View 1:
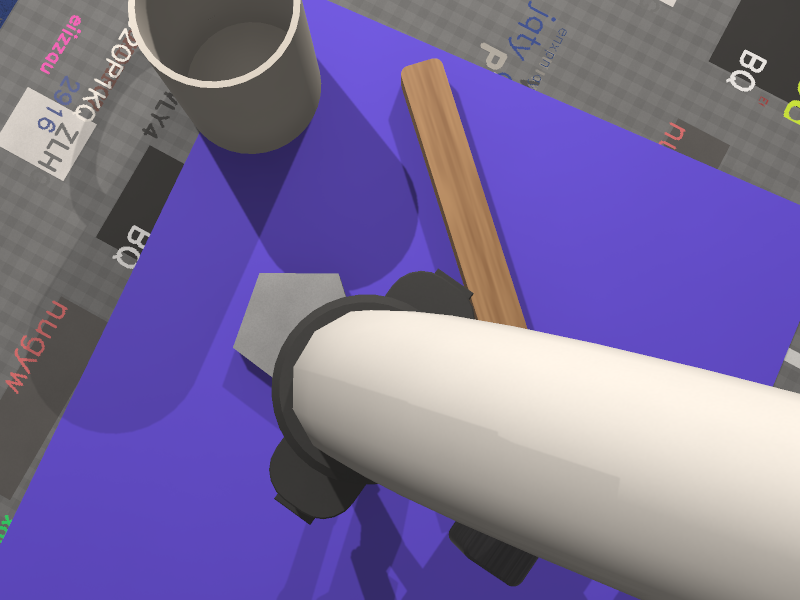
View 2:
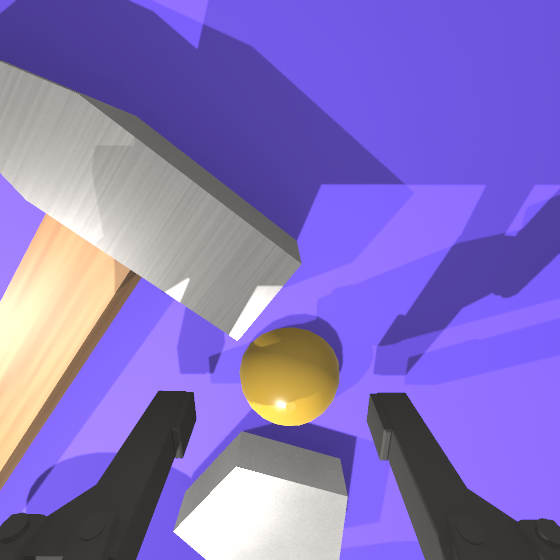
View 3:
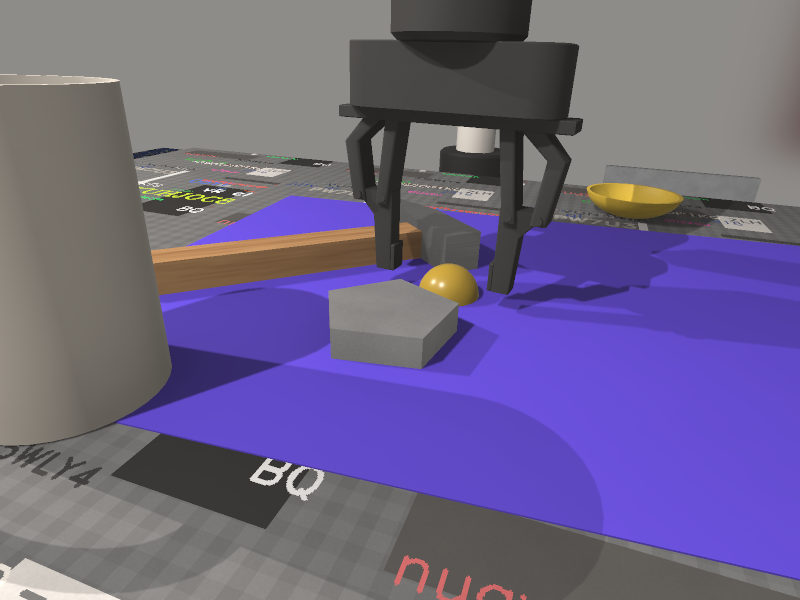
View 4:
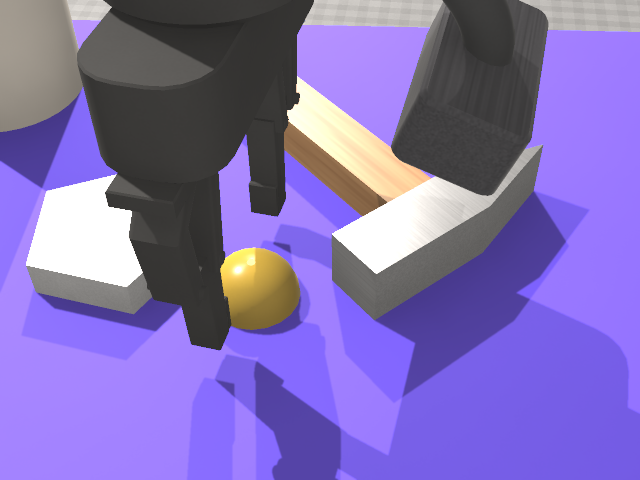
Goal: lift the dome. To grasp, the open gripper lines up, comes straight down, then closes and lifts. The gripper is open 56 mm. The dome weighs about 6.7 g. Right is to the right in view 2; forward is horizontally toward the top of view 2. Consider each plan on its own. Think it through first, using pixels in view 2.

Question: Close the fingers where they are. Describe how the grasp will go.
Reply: Open fingertips: [195, 405] and [367, 406]
Their height above the table: 12 mm
Way in: clear.
The fingers overlap it by 6 mm from their tips.
They meet a corner or a slope.
That's too steep for friction to hold.
Answer: It slips out of the fingers as they lift.

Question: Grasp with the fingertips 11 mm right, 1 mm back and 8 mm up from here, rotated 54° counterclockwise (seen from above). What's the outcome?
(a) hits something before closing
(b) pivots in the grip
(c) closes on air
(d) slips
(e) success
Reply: Open fingertips: [264, 482] and [379, 364]
Their height above the table: 19 mm
Way in: clear.
Between the pads: nothing. They close 2 mm short of it.
Answer: c
